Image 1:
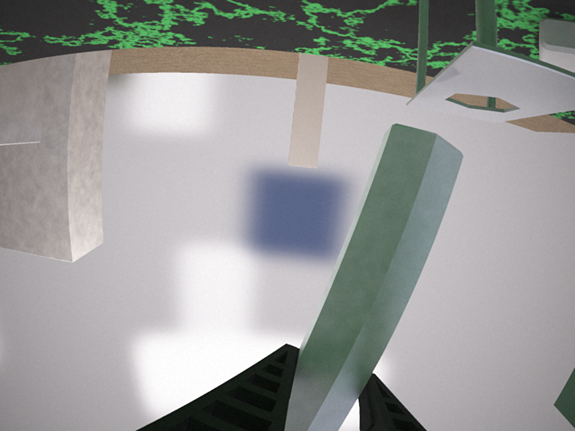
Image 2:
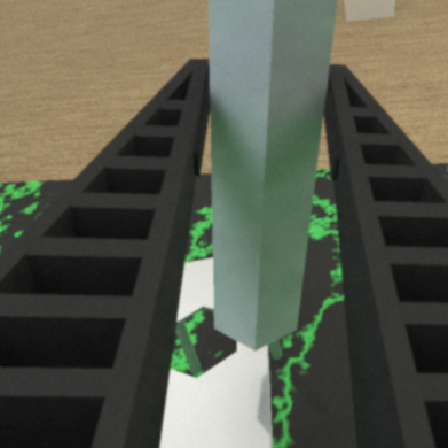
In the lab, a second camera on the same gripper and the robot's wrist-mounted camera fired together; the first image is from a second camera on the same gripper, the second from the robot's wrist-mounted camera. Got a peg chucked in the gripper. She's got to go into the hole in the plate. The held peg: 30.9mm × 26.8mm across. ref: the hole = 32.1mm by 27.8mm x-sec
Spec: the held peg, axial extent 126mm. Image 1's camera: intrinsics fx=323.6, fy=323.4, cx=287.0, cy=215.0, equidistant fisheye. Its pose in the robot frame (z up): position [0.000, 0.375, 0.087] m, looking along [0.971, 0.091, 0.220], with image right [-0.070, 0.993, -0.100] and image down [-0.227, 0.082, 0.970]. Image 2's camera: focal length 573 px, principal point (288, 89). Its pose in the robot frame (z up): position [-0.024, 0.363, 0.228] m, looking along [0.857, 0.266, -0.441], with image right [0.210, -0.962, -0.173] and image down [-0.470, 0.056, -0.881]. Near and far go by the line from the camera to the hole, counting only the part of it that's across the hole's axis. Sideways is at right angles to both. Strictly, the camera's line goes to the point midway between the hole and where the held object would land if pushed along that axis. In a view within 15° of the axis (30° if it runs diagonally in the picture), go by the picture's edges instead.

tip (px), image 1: (423, 140)
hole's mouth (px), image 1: (482, 103)
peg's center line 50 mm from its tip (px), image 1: (374, 273)
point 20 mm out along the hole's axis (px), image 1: (477, 153)
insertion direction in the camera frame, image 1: [0.10, -0.97, -0.22]
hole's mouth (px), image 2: (200, 339)
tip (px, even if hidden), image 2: (256, 309)
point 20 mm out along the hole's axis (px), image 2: (186, 300)
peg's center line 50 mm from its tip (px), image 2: (261, 205)
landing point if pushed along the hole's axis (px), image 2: (267, 349)
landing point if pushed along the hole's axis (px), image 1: (428, 87)
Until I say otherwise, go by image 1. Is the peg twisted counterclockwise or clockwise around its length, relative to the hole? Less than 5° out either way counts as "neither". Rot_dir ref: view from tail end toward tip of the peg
neither
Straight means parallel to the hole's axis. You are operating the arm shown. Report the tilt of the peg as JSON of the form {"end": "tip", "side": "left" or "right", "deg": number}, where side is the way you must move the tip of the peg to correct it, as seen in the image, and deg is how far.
{"end": "tip", "side": "left", "deg": 10}
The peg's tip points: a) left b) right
b
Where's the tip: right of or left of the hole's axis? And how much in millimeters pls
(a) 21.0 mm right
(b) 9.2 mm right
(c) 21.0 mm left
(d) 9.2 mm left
c
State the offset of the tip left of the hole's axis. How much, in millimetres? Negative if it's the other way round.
21.0
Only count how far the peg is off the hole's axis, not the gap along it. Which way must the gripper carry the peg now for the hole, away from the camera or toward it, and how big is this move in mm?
Away from the camera, 16.2 mm.
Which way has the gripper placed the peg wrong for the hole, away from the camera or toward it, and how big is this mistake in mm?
Toward the camera, 16.2 mm.
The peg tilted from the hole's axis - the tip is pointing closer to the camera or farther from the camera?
farther
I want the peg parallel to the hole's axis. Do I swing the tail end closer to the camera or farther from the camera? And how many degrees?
farther, 13°
